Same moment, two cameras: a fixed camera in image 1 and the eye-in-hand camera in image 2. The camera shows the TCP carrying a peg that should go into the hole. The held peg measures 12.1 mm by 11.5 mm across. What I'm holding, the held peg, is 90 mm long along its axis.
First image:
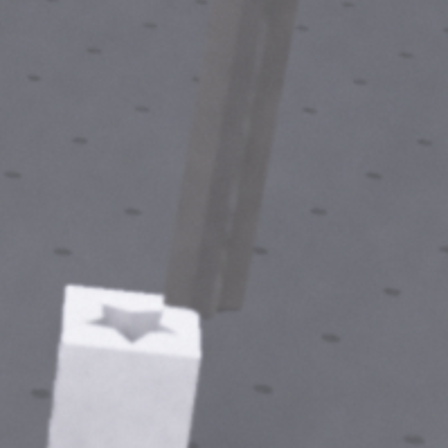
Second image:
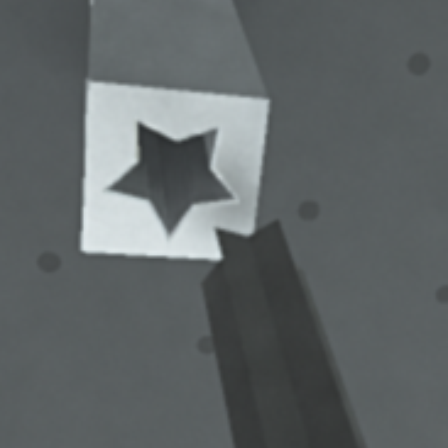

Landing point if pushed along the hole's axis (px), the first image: [192, 346]
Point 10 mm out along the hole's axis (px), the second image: [178, 210]
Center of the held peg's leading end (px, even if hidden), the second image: [250, 259]
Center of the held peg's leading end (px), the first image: [198, 304]
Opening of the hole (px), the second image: [174, 176]
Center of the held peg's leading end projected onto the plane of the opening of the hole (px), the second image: [244, 235]
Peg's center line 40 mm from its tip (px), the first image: [243, 45]
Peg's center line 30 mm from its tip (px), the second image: [289, 399]

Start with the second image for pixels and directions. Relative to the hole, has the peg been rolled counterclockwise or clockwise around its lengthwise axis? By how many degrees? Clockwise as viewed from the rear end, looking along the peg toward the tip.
Counterclockwise, 12°

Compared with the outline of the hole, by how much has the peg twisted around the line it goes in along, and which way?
Anticlockwise, 12°.
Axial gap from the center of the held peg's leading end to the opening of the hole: 7 mm
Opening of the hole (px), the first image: [131, 320]
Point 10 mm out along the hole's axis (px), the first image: [139, 259]

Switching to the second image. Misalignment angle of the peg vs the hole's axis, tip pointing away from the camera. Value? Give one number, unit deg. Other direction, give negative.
-1

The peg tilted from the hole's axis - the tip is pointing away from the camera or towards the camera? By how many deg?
Towards, 1°

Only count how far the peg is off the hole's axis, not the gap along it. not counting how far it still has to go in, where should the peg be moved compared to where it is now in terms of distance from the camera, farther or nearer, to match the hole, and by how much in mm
nearer, 9 mm

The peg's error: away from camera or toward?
Away from the camera.

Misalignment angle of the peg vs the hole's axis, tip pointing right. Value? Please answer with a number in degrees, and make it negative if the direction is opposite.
-1

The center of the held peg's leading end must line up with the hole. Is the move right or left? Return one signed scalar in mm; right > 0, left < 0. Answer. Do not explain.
-7

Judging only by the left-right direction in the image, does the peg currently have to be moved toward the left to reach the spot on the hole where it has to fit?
Yes
